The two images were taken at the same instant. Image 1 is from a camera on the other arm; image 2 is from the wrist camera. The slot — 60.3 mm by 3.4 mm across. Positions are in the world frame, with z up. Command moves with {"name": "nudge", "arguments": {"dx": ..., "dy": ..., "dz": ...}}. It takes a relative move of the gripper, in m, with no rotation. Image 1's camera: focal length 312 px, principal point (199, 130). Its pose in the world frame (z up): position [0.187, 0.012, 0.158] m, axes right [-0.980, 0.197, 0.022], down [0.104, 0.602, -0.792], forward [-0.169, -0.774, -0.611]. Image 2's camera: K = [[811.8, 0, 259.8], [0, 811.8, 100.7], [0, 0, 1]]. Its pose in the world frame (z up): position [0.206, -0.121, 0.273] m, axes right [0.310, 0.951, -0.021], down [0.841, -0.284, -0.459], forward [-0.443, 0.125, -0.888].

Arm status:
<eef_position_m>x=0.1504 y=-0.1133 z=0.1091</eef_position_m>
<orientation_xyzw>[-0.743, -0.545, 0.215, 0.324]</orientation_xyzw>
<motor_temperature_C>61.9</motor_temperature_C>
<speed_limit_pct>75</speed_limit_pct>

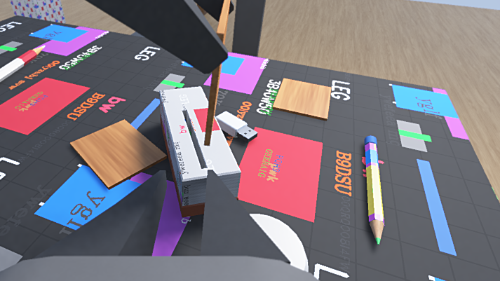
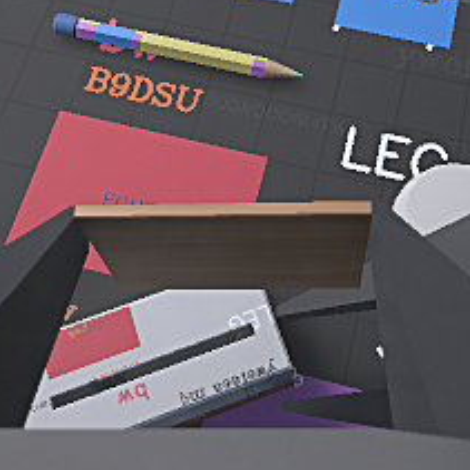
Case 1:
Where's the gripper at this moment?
x=0.1504 y=-0.1133 z=0.1091
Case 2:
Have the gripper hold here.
{"name": "nudge", "arguments": {"dx": 0.0000, "dy": 0.0000, "dz": 0.0000}}
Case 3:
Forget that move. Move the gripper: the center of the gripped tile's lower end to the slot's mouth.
{"name": "nudge", "arguments": {"dx": 0.0044, "dy": -0.0288, "dz": -0.0389}}
